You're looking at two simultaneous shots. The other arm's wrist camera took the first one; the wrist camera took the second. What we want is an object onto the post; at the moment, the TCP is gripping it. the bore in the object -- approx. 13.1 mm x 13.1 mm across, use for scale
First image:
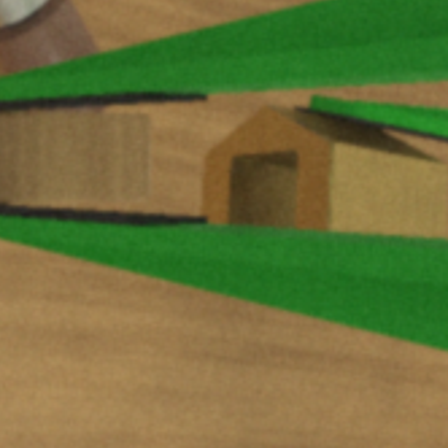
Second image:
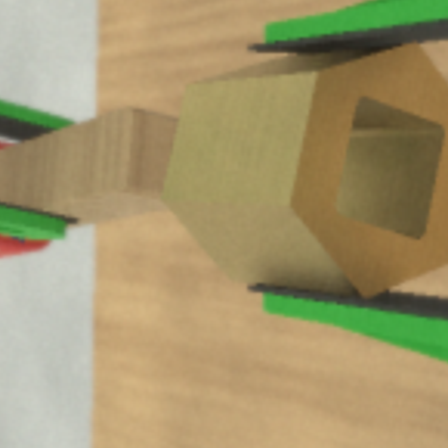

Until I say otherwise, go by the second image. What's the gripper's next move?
Tilt the object's back end 8° toward the top of the picture and 3° further from the camera, pivoting on its leading end. Twist it 4° anticlockwise, as seen from its back end. Move the object 4.5 mm toward the top of the picture and 4.1 mm further from the camera. Then slide it straight on.

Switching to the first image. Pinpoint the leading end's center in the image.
(261, 194)

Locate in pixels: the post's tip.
(124, 157)

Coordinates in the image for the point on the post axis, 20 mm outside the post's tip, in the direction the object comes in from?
(227, 157)

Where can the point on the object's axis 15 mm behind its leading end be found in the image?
(330, 205)

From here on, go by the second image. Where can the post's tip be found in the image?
(161, 155)

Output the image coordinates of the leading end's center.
(252, 167)

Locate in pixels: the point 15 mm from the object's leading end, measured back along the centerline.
(331, 168)

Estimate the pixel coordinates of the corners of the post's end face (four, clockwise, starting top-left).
(133, 111), (195, 125), (190, 198), (126, 185)

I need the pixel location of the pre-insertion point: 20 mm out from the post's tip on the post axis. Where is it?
(246, 133)

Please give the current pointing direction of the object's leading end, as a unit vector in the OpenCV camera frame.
[-0.45, -0.01, 0.89]

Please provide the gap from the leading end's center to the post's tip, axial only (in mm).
24.8

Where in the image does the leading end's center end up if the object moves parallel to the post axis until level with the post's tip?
(146, 191)

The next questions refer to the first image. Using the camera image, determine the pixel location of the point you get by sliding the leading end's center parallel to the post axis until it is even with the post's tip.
(134, 196)

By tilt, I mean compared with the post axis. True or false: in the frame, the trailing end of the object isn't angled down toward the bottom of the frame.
False
